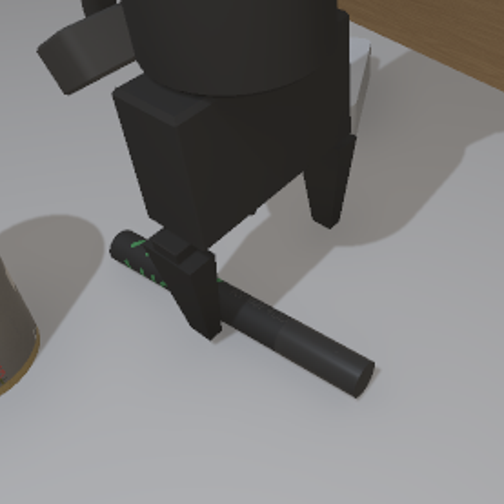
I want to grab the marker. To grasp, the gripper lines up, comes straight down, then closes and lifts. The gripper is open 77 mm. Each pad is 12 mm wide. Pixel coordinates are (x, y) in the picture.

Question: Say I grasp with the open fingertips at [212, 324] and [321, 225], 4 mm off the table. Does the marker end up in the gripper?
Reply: Yes.
